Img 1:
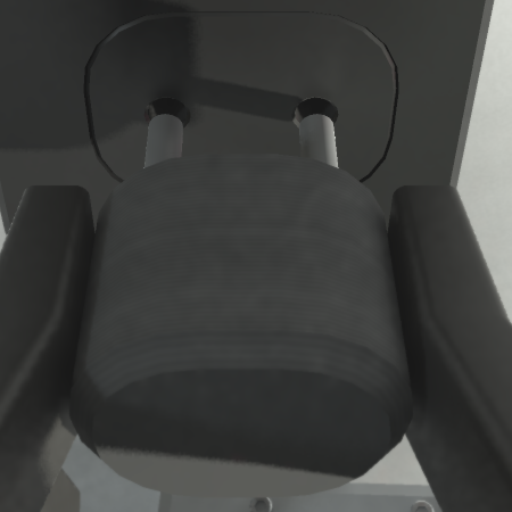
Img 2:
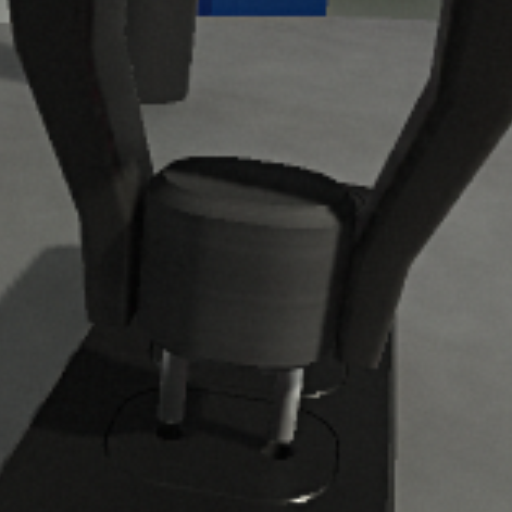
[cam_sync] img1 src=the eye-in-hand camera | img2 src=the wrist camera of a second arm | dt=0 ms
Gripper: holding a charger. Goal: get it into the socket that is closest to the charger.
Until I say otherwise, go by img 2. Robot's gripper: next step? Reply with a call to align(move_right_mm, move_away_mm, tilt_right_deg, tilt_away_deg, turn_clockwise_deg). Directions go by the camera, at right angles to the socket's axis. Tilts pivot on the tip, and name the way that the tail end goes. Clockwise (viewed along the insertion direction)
align(0.0, -0.3, 0, 0, 0)
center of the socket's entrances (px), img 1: x=241, y=114
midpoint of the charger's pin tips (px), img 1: x=241, y=124
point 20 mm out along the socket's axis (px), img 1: x=241, y=229
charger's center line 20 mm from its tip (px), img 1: x=241, y=241
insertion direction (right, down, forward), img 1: [0.00, -0.65, 0.76]
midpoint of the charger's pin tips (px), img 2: x=224, y=428
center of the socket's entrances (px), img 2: x=223, y=440
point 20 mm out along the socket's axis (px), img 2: x=235, y=336
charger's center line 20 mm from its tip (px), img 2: x=237, y=323
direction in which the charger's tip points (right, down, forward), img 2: [-0.11, 0.86, 0.50]
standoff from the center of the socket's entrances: 2.2 mm
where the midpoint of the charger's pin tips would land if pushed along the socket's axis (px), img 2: x=223, y=439
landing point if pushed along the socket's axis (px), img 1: x=241, y=113
